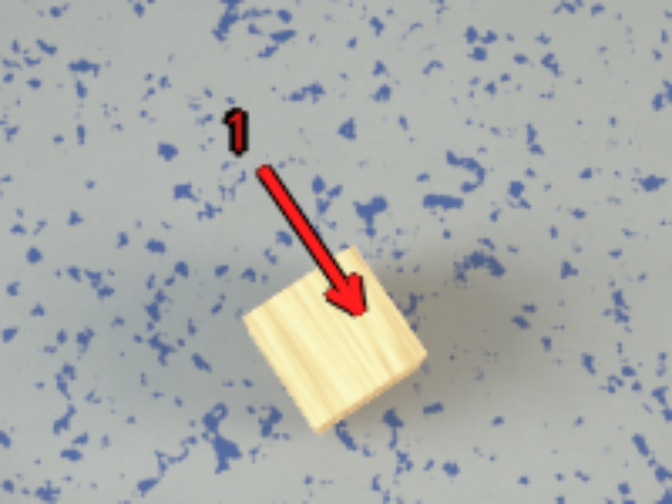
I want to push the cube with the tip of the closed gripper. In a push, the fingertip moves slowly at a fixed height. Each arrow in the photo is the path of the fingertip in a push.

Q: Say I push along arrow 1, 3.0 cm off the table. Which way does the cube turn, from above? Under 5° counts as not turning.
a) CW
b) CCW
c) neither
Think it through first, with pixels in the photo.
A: The push goes from (264, 171) to (357, 308).
In the photo, it goes mostly down.
The center of mass is at (334, 344). Projected to the push's height, it's at (334, 338).
The push's line passes right of the center of mass.
Pushing down, right of the center of mass, turns it clockwise.
Answer: a
